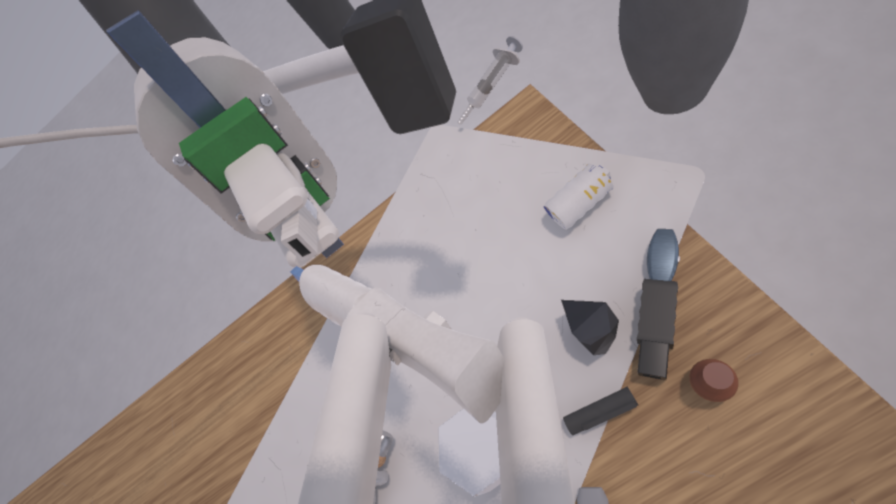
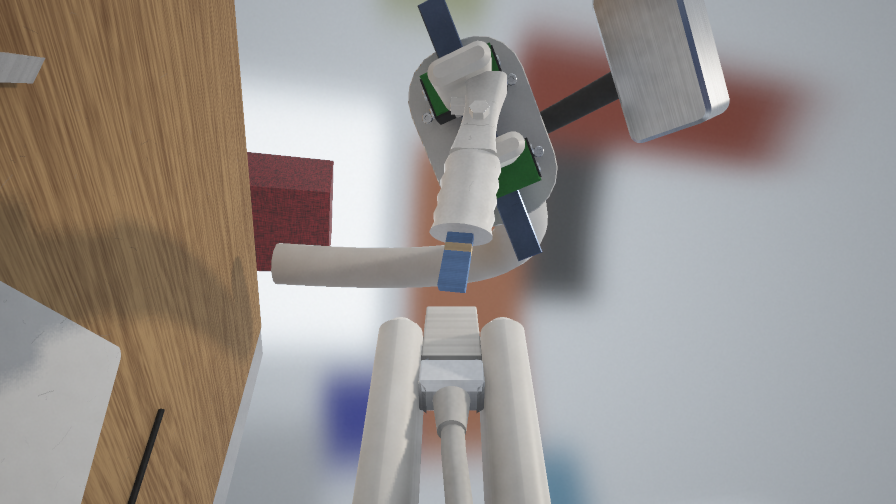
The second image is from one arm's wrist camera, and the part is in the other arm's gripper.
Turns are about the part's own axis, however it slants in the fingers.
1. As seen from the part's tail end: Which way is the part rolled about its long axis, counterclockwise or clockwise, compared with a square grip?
counterclockwise
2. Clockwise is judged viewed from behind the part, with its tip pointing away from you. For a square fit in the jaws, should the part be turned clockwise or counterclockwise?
clockwise
